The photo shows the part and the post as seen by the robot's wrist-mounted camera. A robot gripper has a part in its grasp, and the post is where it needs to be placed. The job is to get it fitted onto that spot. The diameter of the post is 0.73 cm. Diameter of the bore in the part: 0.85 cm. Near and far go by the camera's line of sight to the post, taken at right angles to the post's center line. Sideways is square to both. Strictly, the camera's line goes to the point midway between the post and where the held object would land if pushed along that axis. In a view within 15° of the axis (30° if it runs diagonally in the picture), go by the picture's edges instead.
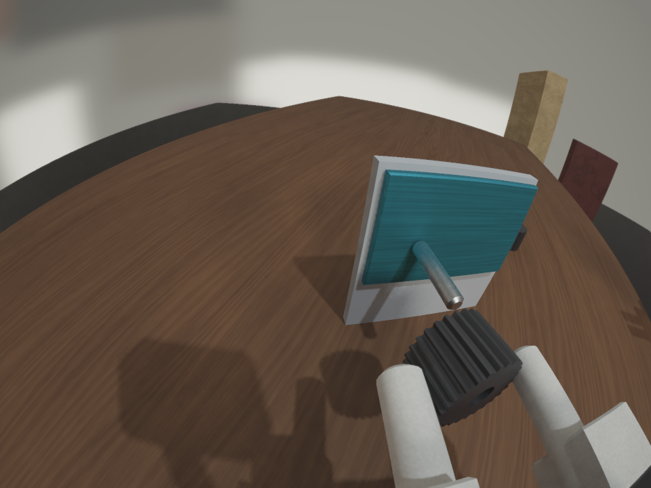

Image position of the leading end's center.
(443, 343)
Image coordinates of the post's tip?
(457, 305)
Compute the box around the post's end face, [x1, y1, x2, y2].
[451, 301, 462, 309]
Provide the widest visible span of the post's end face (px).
12 px
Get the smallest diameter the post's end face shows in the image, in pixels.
6 px
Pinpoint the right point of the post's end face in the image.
(462, 302)
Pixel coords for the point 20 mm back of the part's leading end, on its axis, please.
(478, 392)
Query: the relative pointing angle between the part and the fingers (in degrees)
12.6°
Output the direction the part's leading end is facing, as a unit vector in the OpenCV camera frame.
[-0.26, -0.49, 0.83]
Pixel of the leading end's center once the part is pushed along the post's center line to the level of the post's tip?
(425, 308)
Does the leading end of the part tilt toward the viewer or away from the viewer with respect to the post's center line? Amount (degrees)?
away, 2.5°
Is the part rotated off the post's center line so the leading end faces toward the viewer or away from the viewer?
away
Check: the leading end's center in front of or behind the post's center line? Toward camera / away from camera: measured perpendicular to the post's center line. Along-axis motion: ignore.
in front
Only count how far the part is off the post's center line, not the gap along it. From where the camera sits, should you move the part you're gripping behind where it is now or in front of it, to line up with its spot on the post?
Behind
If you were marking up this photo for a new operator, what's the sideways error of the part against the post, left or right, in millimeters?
Left, 10 mm
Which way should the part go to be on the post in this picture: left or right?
right
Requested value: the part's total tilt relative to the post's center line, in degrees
8.4°
